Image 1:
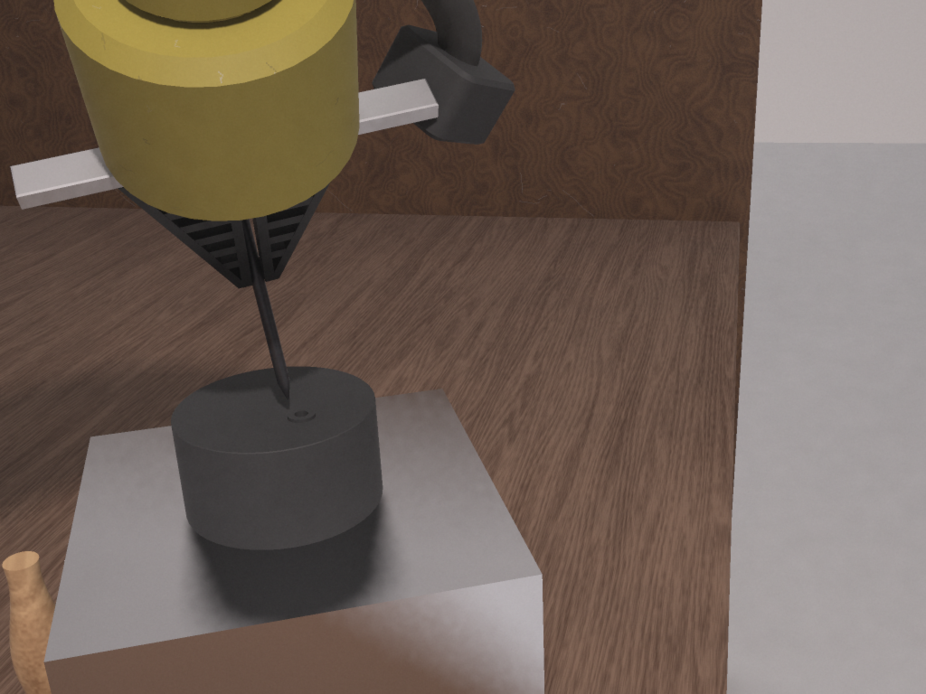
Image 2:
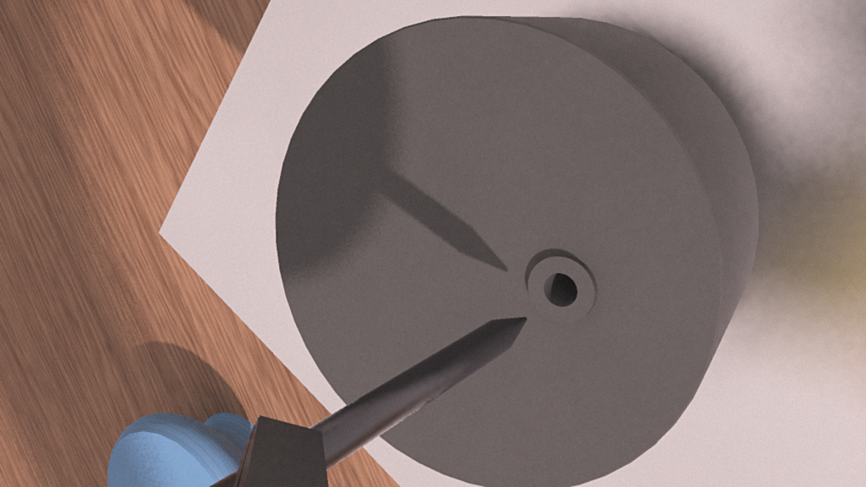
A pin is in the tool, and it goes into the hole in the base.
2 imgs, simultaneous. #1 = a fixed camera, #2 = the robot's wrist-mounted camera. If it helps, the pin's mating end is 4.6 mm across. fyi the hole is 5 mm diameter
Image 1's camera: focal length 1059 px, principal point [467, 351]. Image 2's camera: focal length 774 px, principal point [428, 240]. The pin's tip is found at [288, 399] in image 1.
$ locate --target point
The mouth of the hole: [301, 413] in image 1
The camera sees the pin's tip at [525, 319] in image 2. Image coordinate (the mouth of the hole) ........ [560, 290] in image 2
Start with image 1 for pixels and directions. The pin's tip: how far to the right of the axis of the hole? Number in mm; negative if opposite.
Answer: -4.0

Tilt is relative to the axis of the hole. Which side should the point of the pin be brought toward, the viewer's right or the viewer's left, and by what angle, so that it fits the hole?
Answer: The viewer's left, 7°

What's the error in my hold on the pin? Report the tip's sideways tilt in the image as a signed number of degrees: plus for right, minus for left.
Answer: 7°

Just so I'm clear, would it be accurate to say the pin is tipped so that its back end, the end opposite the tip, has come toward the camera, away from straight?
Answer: No

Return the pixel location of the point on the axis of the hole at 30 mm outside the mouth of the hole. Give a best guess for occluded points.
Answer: [292, 336]

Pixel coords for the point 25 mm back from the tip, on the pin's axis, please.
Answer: [271, 333]

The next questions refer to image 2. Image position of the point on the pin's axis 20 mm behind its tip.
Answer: [438, 373]

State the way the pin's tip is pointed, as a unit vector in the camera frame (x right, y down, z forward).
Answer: [0.61, -0.25, 0.75]

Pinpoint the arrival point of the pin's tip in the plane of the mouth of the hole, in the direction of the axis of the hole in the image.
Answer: [540, 305]

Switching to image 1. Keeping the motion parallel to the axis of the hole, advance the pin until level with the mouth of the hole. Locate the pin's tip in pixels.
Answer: [289, 414]

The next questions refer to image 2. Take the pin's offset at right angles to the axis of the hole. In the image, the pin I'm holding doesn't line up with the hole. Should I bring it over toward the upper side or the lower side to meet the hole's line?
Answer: upper

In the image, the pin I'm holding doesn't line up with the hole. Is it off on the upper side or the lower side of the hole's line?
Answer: lower
